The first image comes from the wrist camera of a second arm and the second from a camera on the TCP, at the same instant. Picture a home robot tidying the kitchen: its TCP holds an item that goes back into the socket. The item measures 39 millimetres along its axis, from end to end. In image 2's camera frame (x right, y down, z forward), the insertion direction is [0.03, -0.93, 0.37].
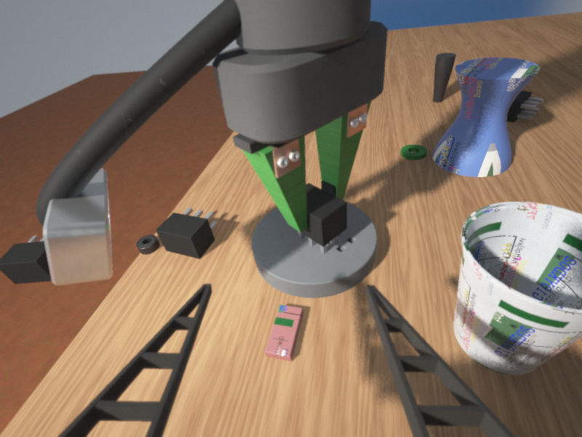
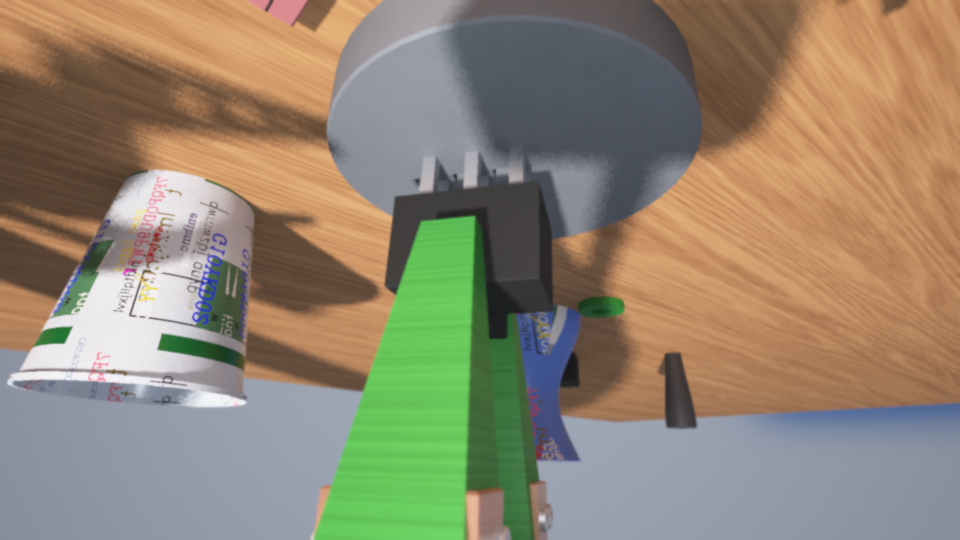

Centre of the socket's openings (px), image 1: (334, 236)
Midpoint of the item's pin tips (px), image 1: (317, 239)
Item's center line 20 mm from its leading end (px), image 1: (316, 220)
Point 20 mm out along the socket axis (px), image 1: (333, 217)
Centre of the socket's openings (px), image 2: (467, 189)
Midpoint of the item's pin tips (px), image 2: (479, 167)
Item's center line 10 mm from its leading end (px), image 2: (477, 198)
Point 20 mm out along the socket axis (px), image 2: (465, 249)
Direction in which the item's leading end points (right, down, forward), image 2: [0.04, -0.92, 0.38]
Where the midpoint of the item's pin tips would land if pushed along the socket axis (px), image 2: (479, 166)
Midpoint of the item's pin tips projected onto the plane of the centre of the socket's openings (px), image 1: (317, 240)
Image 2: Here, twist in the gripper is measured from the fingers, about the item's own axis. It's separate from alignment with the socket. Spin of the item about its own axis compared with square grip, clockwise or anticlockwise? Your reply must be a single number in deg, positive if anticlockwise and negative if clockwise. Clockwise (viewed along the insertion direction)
0
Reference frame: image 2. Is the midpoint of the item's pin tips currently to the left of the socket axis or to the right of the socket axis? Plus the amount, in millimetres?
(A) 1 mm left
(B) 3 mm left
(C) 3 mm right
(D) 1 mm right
C
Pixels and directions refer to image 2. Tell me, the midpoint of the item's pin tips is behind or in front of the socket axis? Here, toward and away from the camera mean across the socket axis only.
In front
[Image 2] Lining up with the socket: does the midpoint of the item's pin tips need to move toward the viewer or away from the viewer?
Away
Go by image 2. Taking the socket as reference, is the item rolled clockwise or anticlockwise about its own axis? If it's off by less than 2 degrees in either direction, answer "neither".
neither
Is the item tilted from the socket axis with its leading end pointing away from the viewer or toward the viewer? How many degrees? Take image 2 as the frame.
1 degree away
